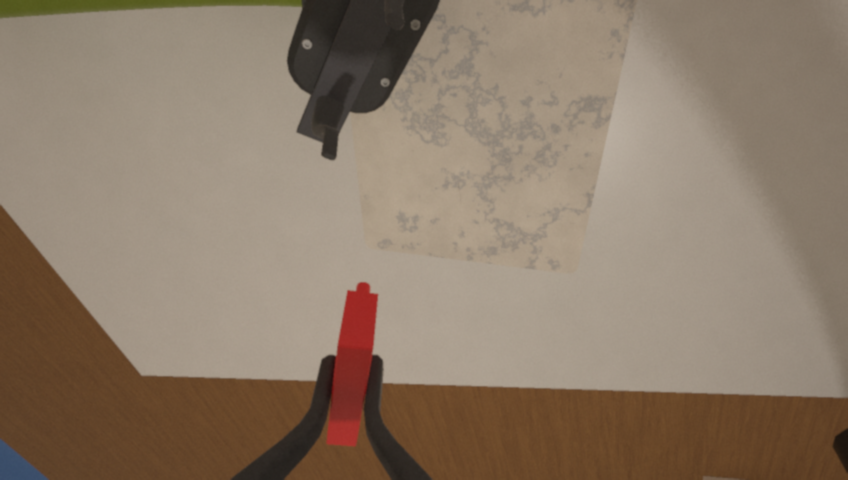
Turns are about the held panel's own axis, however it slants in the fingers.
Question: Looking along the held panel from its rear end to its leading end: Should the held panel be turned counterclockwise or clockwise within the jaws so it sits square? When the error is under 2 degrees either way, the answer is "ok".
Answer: counterclockwise
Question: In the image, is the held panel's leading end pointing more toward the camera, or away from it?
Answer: away
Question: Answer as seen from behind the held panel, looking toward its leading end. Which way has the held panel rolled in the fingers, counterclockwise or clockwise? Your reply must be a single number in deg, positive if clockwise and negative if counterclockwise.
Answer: 11
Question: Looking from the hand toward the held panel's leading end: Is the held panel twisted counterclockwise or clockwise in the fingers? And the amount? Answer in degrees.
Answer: clockwise, 11 degrees
